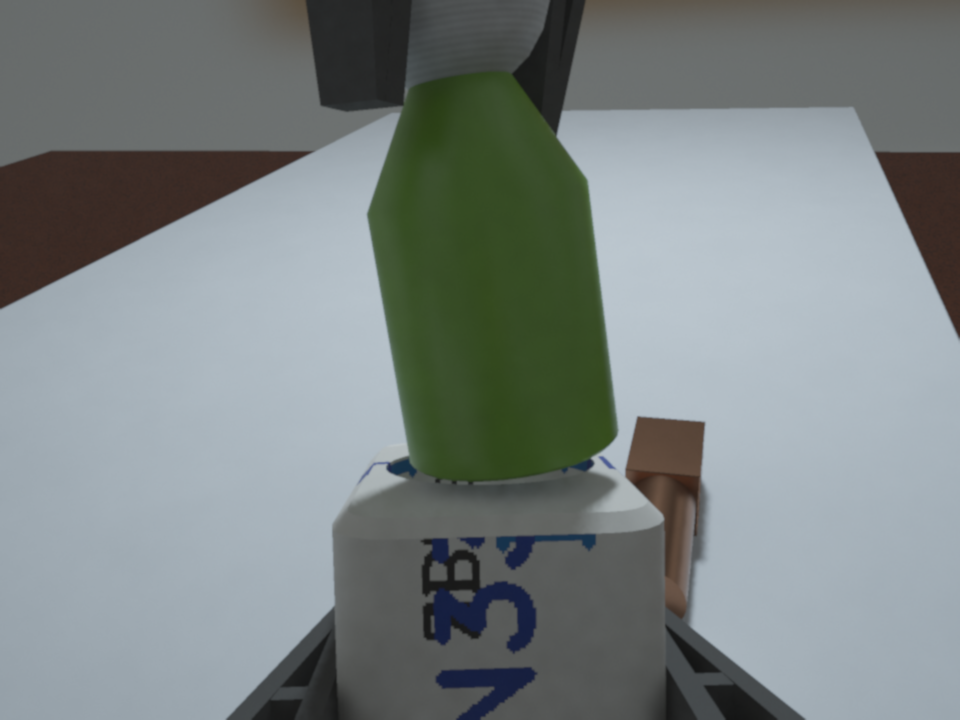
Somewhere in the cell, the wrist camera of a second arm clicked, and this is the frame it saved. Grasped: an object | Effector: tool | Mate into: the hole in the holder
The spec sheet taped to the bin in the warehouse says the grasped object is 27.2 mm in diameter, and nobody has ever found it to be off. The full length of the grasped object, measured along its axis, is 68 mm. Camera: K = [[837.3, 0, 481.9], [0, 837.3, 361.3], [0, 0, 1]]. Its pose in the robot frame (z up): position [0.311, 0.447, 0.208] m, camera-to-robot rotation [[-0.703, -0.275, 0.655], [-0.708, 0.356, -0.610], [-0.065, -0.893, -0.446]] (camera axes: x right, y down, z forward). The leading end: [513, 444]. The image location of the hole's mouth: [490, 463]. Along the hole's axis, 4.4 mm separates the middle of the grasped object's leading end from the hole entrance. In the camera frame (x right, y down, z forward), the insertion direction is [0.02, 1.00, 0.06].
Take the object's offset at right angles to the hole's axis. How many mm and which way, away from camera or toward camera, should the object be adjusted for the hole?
11.3 mm away from the camera.
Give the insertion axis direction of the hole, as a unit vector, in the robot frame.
[-0.25, 0.30, -0.92]
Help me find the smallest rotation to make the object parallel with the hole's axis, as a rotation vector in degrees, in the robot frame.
[10, 1, -3]
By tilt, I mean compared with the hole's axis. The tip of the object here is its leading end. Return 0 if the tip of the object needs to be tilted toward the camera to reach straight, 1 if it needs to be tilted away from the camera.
0
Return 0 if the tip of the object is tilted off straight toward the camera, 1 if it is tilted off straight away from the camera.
1
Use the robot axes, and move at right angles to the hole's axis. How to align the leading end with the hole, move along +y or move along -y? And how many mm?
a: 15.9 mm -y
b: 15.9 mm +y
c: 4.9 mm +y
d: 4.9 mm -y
d
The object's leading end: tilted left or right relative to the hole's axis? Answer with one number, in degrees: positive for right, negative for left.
7
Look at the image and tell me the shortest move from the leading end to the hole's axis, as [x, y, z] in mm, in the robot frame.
[9.7, -4.9, -4.3]
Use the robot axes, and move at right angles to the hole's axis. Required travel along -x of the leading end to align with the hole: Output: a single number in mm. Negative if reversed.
-9.7
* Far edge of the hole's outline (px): [491, 446]
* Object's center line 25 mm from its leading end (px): [485, 252]
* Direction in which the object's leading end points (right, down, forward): [0.15, 0.97, 0.20]
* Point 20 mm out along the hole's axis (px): [486, 323]
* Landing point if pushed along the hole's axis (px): [514, 478]
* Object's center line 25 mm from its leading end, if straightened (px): [509, 250]
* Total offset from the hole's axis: 11.7 mm
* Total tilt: 11°
